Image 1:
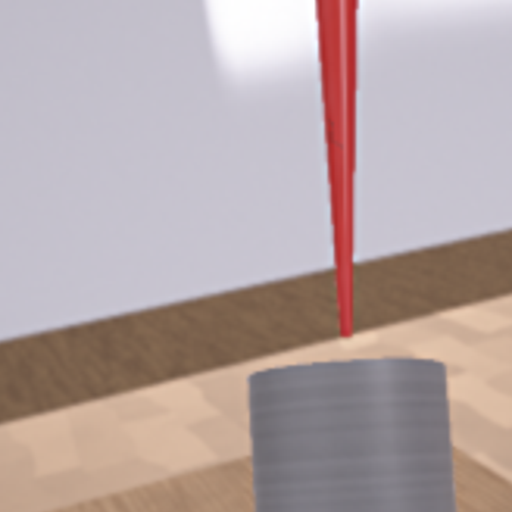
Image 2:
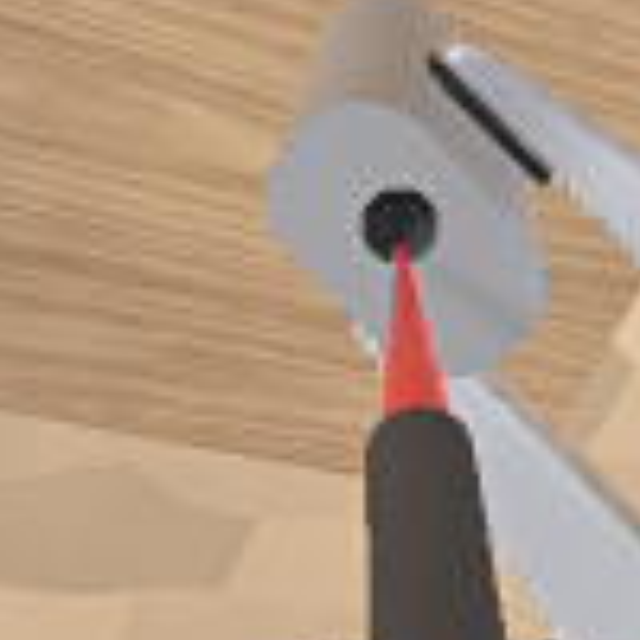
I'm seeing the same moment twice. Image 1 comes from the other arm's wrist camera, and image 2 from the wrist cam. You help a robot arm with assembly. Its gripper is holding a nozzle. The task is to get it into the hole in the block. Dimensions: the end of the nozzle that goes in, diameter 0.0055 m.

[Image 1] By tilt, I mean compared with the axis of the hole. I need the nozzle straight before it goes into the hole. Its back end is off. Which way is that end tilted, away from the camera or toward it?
Toward the camera.
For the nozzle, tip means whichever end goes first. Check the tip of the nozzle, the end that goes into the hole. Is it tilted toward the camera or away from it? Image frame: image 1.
Away from it
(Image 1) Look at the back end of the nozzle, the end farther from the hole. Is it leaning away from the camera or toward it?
Toward it
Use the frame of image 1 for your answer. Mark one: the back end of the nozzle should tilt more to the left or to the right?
left
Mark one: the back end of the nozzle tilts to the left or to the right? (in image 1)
right
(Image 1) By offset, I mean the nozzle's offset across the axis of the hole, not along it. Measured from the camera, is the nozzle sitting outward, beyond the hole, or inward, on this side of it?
Inward
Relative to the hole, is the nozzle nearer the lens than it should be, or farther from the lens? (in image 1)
Nearer
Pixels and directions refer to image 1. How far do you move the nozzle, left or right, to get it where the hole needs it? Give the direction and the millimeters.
0.9 mm right
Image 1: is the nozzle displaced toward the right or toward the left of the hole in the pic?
toward the left
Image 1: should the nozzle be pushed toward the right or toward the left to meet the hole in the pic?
toward the right
